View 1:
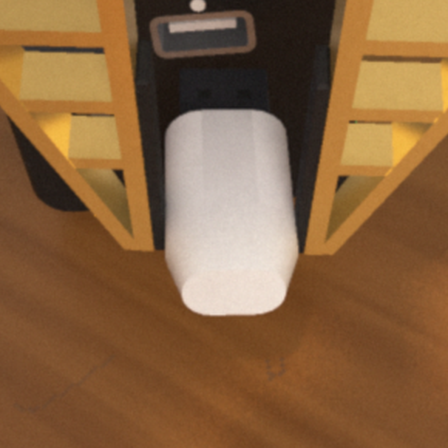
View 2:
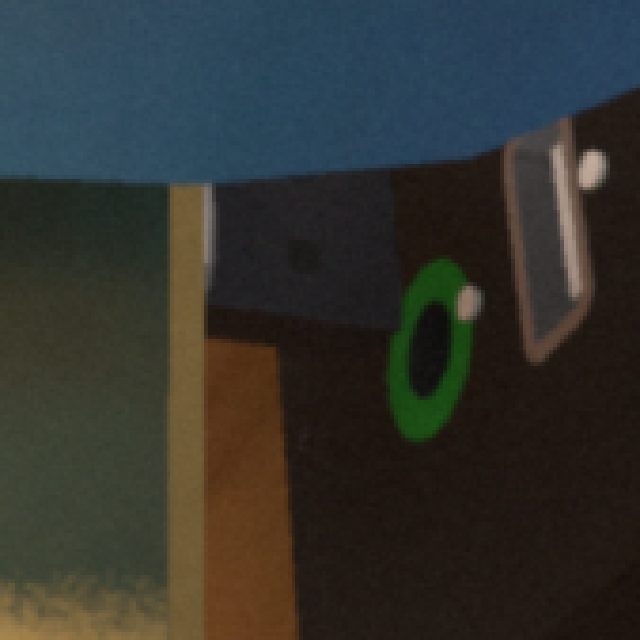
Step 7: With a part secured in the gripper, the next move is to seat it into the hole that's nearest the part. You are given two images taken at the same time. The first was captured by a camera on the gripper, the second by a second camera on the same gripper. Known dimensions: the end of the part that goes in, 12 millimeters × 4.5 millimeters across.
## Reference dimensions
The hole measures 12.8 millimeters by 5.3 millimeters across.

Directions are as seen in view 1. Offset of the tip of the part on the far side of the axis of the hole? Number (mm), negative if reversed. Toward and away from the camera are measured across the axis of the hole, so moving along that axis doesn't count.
-0.5
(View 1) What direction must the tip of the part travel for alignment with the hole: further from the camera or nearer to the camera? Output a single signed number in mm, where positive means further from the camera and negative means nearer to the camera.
0.5
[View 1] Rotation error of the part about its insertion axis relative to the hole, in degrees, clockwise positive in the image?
+7
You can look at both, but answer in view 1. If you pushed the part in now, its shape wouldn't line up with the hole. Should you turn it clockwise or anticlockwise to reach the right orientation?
Turn it anticlockwise.
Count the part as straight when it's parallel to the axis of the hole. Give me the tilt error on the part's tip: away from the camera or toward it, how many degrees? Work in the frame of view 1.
Away from the camera, 2°
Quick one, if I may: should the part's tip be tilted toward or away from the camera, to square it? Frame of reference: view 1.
Toward
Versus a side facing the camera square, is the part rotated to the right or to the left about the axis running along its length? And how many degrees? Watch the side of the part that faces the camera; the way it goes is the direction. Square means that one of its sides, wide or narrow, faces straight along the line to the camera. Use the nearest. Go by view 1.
right, 3°
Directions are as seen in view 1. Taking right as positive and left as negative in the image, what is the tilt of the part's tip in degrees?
-3°
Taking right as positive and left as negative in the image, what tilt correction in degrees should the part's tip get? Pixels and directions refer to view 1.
3°
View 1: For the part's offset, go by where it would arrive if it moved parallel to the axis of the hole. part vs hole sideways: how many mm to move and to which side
3.0 mm, left
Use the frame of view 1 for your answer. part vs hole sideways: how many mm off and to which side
3.0 mm, right
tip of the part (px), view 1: [222, 80]
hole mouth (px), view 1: [203, 34]
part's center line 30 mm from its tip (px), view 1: [231, 236]
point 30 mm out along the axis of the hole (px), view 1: [195, 183]
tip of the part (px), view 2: [377, 240]
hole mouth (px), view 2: [546, 224]
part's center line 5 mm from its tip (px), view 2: [293, 228]
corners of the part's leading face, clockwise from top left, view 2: [350, 156], [389, 121], [406, 329], [366, 360]
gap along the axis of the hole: 10.4 mm
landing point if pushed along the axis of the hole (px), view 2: [552, 271]
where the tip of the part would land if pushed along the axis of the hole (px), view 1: [224, 32]
